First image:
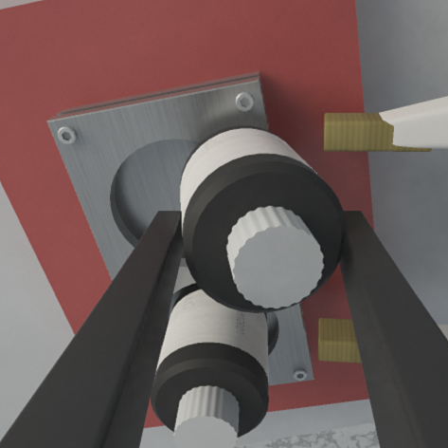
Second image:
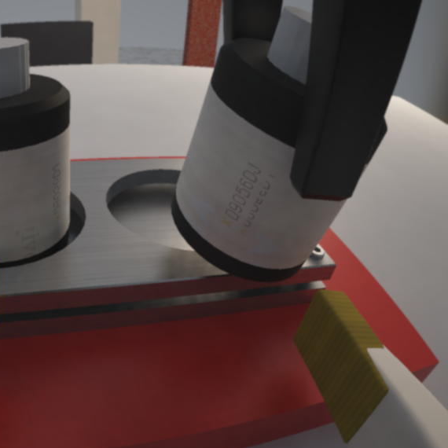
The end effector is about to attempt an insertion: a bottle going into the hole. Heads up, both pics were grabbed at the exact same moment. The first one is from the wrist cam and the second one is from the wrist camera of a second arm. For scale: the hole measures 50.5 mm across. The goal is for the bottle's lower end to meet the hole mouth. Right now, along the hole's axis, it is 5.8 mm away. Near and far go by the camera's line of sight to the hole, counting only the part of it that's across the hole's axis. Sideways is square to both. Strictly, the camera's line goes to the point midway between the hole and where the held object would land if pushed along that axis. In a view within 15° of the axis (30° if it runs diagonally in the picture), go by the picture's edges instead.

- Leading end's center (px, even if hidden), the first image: (241, 185)
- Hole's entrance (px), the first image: (181, 207)
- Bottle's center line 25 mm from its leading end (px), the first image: (253, 212)
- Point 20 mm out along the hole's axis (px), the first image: (172, 235)
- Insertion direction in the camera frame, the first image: [0.00, -0.48, 0.88]
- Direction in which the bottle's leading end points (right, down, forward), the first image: [-0.17, -0.38, 0.91]
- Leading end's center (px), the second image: (238, 229)
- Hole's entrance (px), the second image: (184, 203)
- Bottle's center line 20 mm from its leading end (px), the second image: (266, 172)
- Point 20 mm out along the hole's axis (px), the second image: (193, 146)
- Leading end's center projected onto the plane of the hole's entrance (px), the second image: (233, 246)
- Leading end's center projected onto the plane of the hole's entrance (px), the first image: (242, 178)
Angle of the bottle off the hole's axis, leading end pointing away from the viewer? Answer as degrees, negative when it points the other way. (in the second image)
7.4
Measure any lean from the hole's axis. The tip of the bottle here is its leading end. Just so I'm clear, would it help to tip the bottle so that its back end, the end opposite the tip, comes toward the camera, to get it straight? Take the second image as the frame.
No
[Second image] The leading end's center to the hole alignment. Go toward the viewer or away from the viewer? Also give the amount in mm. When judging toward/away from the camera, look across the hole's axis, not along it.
16.9 mm away
